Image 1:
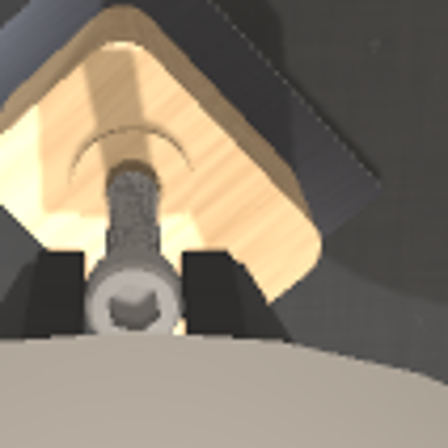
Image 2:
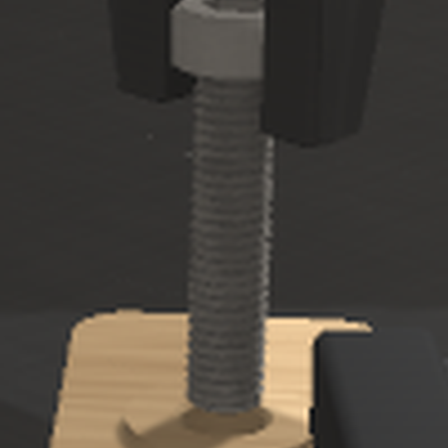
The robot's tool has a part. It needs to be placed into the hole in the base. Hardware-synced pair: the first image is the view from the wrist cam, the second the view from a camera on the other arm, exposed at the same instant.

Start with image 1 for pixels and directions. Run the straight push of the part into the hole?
Yes. It's lined up and straight, so slide it straight in.
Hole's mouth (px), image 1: (132, 188)
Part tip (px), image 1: (132, 193)
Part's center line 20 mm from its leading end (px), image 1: (133, 242)
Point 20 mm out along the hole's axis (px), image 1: (132, 236)
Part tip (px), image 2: (224, 399)
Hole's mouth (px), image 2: (222, 416)
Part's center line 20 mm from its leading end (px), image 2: (230, 211)
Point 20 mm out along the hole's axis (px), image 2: (229, 229)
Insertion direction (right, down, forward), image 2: [0.01, 0.94, 0.34]
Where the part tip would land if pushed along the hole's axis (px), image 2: (223, 415)
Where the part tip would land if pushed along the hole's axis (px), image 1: (132, 189)
